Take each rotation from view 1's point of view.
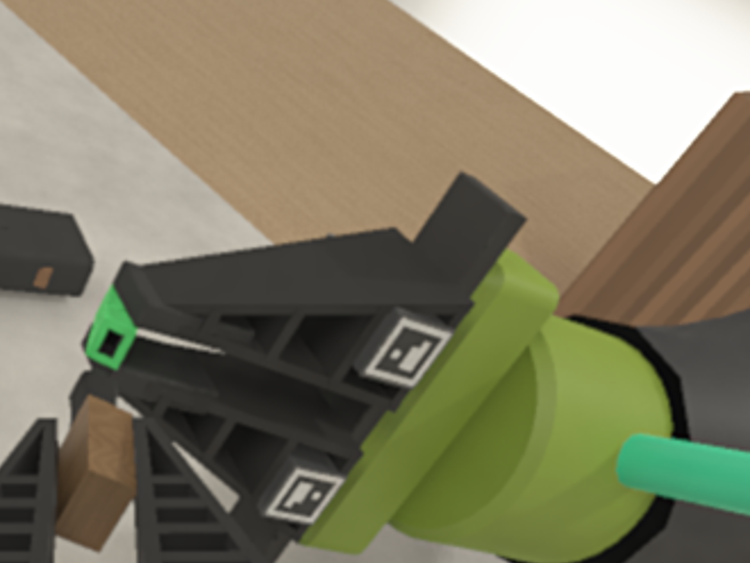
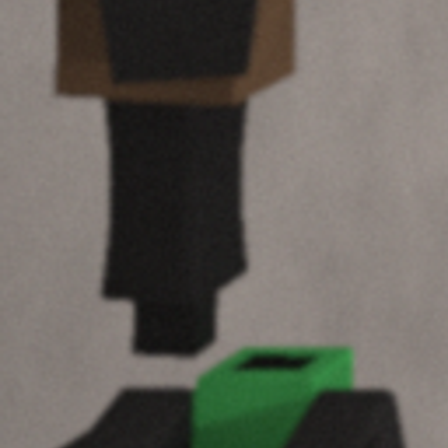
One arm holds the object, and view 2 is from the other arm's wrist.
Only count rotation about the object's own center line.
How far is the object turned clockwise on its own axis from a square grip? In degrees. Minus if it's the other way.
26
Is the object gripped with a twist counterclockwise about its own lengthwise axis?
No
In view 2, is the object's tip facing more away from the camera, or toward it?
Away
